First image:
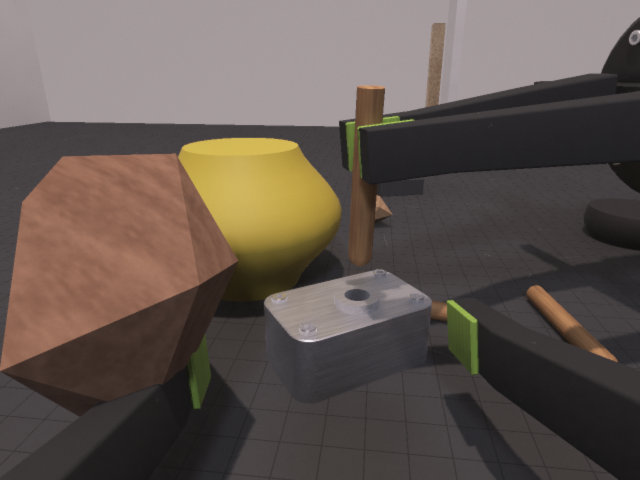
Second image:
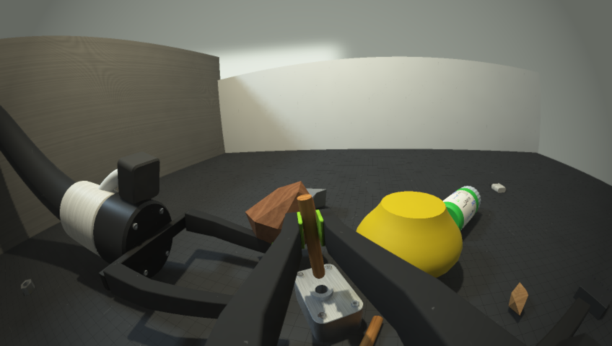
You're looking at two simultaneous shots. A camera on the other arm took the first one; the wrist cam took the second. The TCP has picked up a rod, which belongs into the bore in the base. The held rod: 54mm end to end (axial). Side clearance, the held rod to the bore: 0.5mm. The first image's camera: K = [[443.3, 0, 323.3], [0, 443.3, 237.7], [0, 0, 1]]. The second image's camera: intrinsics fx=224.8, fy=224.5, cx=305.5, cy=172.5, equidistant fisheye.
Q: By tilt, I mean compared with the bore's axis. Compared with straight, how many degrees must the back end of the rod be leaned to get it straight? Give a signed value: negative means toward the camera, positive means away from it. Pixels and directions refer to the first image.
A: +5.3°
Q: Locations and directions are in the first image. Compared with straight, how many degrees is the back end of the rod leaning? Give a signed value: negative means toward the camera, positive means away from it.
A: -5.3°
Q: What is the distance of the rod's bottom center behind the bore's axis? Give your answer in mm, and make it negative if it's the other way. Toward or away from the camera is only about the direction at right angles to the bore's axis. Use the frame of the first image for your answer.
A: -0.5
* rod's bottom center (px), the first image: [359, 264]
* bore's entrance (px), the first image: [357, 294]
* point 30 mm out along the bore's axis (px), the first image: [360, 207]
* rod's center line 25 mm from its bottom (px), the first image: [364, 190]
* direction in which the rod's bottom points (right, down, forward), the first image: [-0.02, 0.90, 0.44]
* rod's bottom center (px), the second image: [319, 277]
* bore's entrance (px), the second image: [321, 289]
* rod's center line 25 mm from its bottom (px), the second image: [313, 244]
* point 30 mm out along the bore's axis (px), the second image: [319, 252]
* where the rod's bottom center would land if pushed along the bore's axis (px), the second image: [320, 289]
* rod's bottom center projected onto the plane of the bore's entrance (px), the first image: [358, 295]
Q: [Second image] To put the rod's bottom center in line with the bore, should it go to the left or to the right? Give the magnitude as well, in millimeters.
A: 0.6 mm right
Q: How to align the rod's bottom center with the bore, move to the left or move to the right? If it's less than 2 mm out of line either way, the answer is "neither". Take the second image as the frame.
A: neither
